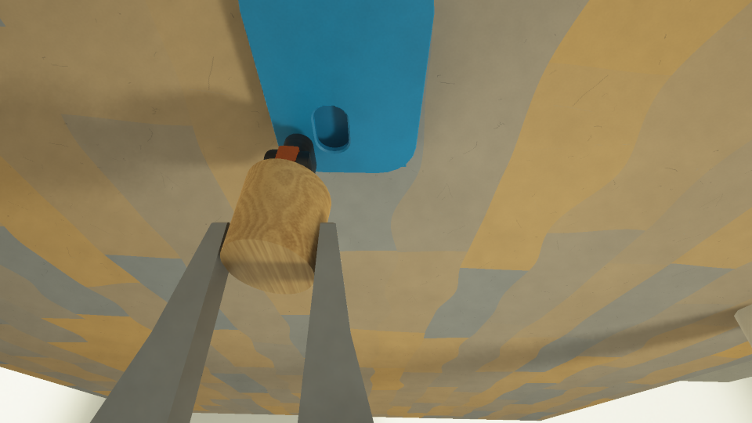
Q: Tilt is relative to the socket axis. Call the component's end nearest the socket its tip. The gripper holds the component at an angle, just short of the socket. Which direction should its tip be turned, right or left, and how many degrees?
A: Left, 3 degrees
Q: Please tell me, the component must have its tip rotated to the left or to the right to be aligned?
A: To the left.
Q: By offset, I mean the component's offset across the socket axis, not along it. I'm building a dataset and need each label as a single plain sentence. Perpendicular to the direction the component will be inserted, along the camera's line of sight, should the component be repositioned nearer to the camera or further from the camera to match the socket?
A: It should be repositioned nearer to the camera.
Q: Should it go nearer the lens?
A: Yes
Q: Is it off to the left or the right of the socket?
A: left
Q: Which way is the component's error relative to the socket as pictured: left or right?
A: Left
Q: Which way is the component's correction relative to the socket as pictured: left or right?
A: Right
